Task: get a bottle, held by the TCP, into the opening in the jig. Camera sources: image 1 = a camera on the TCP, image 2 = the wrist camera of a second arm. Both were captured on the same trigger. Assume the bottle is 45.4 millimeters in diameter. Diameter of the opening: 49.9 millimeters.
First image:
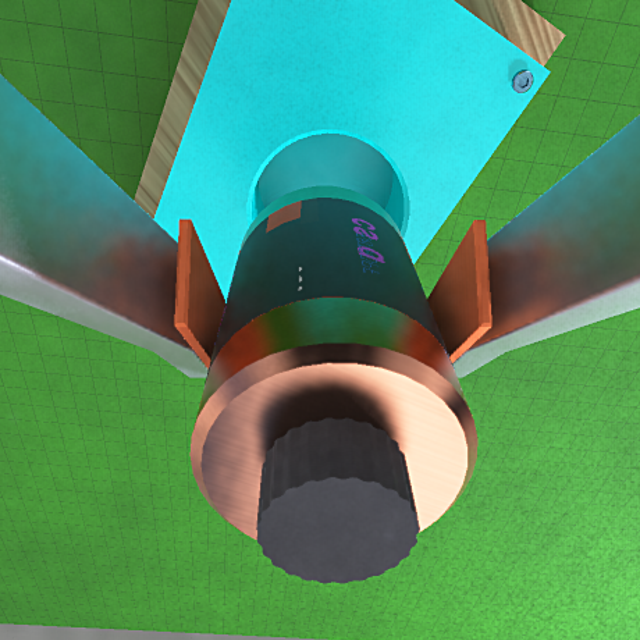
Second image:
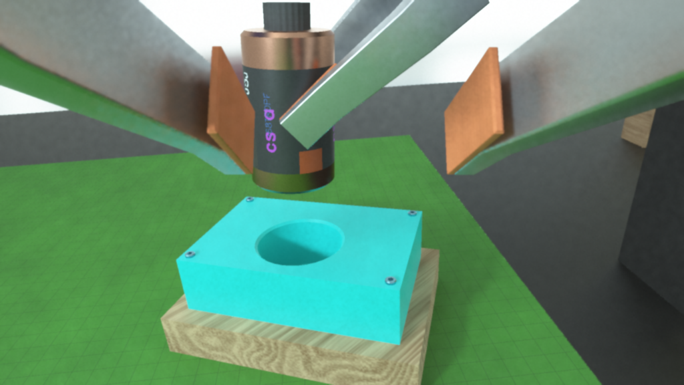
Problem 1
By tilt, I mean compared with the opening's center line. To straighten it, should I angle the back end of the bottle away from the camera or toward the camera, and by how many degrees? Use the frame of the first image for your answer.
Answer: Away from the camera, 3 degrees
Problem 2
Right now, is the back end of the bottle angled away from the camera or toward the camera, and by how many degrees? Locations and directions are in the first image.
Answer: Toward the camera, 3 degrees
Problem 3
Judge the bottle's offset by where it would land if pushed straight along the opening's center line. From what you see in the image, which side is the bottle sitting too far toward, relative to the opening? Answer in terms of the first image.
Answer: The left
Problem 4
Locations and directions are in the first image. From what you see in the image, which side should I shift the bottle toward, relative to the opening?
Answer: The right
